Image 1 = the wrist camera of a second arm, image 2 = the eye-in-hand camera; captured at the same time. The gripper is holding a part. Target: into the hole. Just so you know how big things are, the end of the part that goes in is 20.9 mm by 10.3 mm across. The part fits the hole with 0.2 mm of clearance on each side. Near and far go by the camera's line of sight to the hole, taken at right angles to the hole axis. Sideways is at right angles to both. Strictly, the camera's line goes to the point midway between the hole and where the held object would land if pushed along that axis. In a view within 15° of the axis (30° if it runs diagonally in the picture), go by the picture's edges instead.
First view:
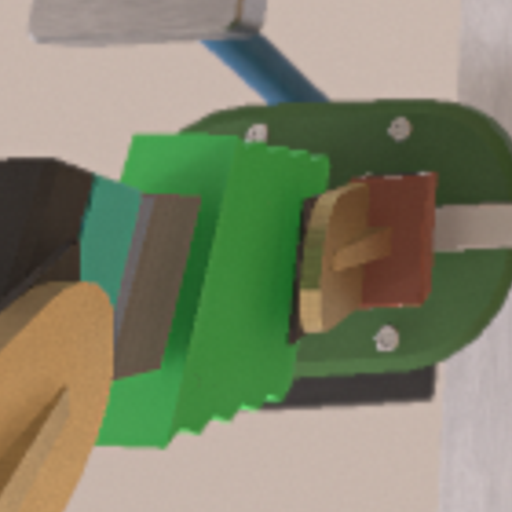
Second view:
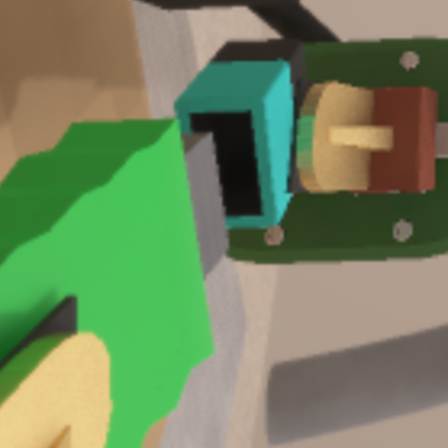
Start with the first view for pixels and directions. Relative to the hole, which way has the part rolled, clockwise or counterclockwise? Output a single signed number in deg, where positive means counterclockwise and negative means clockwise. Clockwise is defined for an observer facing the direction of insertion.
+4.4
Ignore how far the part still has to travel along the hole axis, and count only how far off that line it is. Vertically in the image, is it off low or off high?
High
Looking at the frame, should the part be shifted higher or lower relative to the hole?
Lower
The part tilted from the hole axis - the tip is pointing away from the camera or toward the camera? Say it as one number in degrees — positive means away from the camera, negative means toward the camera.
+7.5
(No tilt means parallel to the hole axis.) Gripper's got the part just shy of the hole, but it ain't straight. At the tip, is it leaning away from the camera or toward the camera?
Away
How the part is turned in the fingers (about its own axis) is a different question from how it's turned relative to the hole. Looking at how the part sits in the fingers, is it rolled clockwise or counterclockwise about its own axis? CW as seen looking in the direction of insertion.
counterclockwise
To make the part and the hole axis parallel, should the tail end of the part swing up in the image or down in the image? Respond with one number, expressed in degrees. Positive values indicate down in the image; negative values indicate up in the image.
+5.6
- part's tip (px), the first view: (96, 281)
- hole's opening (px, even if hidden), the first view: (37, 324)
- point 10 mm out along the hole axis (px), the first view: (76, 325)
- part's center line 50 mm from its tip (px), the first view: (258, 268)
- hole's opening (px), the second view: (226, 165)
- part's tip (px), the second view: (193, 189)
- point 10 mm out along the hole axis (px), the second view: (203, 201)
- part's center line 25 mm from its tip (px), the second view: (83, 298)
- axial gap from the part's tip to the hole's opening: 13.4 mm
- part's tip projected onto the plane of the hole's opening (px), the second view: (225, 141)
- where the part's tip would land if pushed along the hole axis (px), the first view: (49, 275)
